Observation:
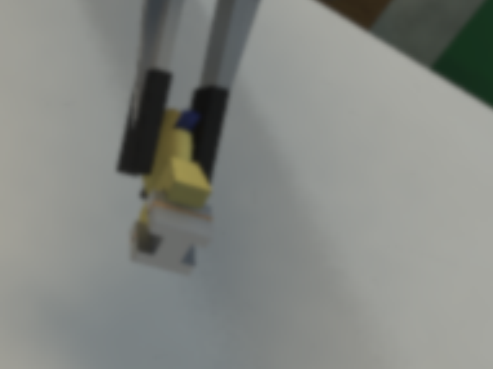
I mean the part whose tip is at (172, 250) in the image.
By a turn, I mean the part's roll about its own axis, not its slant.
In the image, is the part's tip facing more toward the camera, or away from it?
Toward
